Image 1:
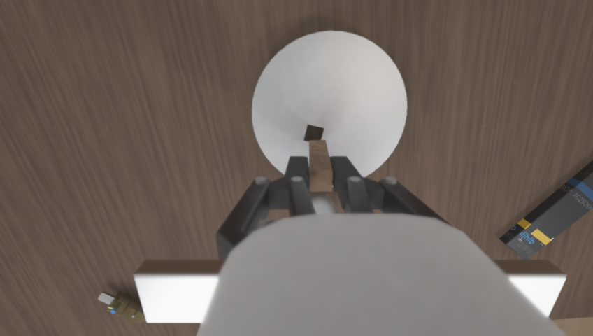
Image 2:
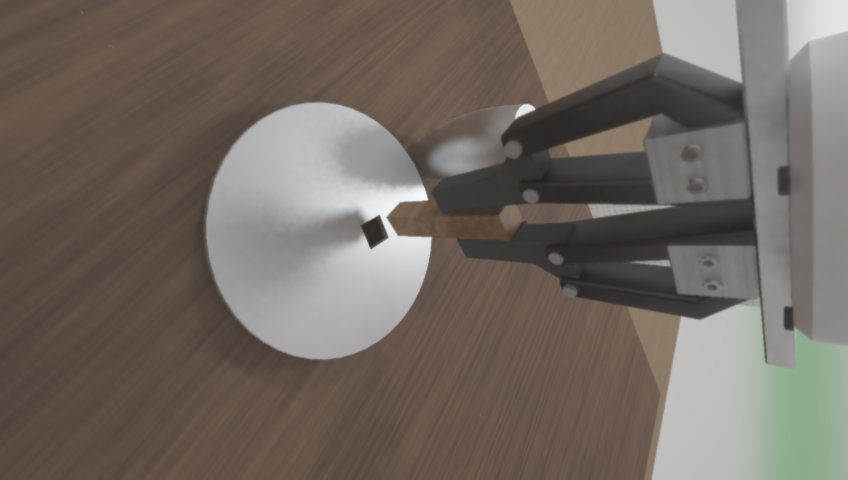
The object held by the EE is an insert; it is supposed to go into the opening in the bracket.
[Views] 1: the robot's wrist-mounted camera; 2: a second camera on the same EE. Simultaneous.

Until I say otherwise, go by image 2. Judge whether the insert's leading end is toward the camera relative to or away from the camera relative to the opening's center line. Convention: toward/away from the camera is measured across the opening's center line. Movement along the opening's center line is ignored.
away

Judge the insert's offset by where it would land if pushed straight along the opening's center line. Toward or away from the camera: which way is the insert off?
Away from the camera

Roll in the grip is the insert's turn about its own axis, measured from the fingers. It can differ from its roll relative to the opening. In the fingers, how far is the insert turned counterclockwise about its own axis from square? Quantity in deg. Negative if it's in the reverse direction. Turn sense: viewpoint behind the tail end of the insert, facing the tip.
2

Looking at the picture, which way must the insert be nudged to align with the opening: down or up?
Down

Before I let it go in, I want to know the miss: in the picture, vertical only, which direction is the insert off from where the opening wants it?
Up

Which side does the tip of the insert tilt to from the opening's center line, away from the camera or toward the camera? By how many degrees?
toward, 1°

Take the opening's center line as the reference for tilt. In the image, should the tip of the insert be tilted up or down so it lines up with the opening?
down

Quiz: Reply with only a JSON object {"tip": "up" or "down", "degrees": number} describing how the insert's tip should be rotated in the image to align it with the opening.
{"tip": "down", "degrees": 2}

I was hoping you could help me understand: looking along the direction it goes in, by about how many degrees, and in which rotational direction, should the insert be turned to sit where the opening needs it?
15° clockwise

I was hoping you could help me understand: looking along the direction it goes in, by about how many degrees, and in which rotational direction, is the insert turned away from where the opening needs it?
15° counterclockwise
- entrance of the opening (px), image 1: [313, 134]
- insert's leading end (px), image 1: [317, 148]
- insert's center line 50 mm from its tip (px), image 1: [320, 176]
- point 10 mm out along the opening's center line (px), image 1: [314, 138]
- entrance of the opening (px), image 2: [375, 231]
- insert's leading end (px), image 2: [398, 218]
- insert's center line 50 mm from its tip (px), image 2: [495, 218]
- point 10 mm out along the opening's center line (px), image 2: [389, 231]
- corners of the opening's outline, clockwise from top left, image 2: [360, 225], [379, 214], [389, 237], [370, 249]
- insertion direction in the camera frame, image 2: [-0.71, 0.00, 0.70]
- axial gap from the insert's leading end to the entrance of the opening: 12 mm
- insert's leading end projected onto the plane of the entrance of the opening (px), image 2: [381, 219]
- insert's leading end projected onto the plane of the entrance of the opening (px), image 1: [316, 143]

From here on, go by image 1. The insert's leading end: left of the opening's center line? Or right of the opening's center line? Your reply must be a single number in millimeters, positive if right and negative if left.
0

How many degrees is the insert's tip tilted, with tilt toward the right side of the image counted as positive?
2°

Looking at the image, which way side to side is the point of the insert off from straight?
Right
